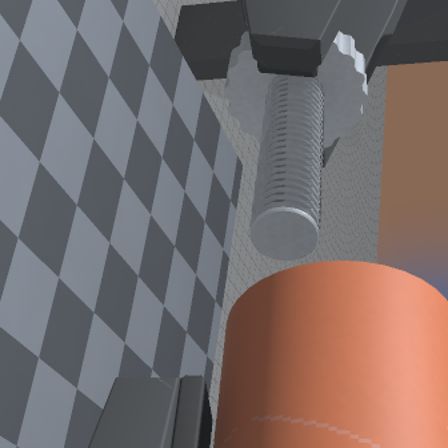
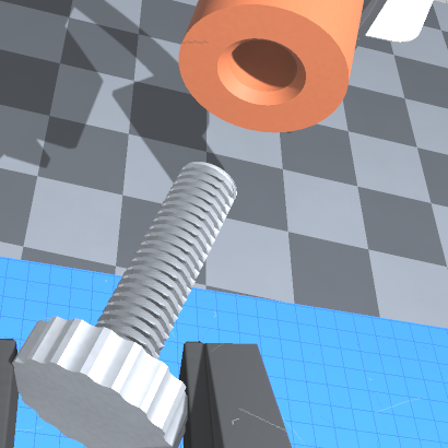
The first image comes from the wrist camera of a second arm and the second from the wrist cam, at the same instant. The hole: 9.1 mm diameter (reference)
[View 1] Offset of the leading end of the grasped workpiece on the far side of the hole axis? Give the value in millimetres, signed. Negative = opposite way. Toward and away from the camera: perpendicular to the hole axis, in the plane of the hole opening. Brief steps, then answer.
View 1: tip at (284, 236), hole at (341, 334)
View 2: tip at (208, 182), hole at (260, 73)
Let g be the gap along the axis, d the offset away from view 1's camera, and s the offset to the right in view 1
s ≈ -6.2 mm
In view 1 it looks 10.7 mm out along the axis: 0.82 g - 0.58 d - 0.02 s = 10.7
In view 2 it looks -2.5 mm across the axis (right is positive): -1.0 d - 0.08 s = -2.5
Solving: g = 15.0 mm, d = 3.0 mm
Final answer: 3.0
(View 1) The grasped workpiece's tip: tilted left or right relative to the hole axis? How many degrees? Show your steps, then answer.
Tip at (284, 236)
30 mm back along its center line: (296, 90)
If it were straight, that would be at (294, 65)
The difference has a component of 2.2 px right
At about 7.48 px/mm, that's 2.2 / 7.48 = 0.3 mm
Its tail end leans asin(0.3 / 30) = 1° that way, so its tip points left
Final answer: left, 1 degree
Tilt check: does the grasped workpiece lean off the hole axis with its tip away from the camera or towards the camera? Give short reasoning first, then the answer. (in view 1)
Tip at (284, 236)
30 mm back along its center line: (296, 90)
If it were straight, that would be at (294, 65)
The difference has a component of 24.1 px away from the camera
At about 5.75 px/mm, that's 24.1 / 5.75 = 4.2 mm
Its tail end leans asin(4.2 / 30) = 8° that way, so its tip points towards the camera
Final answer: towards
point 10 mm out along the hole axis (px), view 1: (341, 255)
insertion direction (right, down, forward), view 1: [0.00, 0.70, -0.72]
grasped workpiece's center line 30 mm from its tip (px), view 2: (106, 380)
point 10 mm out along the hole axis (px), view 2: (245, 126)
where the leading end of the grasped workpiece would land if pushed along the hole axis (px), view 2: (233, 101)
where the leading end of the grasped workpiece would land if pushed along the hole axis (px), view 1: (278, 350)
